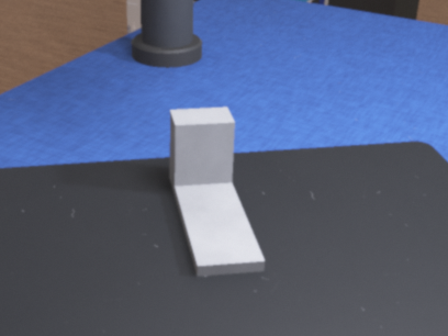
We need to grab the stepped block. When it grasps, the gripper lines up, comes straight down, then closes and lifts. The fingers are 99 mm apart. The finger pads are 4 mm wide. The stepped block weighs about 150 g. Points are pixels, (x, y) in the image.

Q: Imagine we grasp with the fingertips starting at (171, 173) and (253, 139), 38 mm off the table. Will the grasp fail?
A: Yes.
